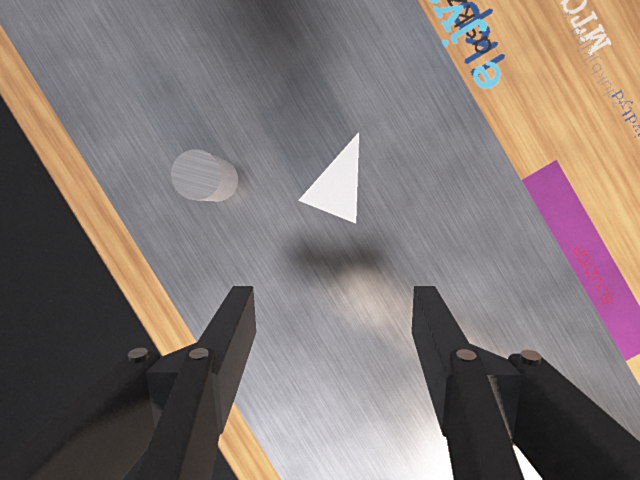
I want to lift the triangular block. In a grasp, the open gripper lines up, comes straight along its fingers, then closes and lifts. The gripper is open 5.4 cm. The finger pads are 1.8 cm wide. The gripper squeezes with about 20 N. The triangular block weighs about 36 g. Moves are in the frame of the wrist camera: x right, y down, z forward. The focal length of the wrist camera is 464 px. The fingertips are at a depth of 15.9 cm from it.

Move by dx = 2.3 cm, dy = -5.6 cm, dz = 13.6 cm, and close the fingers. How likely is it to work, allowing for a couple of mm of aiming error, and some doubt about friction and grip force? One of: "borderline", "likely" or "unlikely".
unlikely

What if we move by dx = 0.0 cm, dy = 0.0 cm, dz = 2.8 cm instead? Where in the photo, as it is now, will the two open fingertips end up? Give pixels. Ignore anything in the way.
(264, 299) and (398, 299)

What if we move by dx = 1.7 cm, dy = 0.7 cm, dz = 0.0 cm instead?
(302, 331) and (461, 331)

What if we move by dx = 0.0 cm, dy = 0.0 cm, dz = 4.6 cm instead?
(269, 294) and (391, 294)

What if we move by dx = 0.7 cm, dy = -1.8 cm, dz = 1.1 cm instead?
(277, 256) and (424, 256)
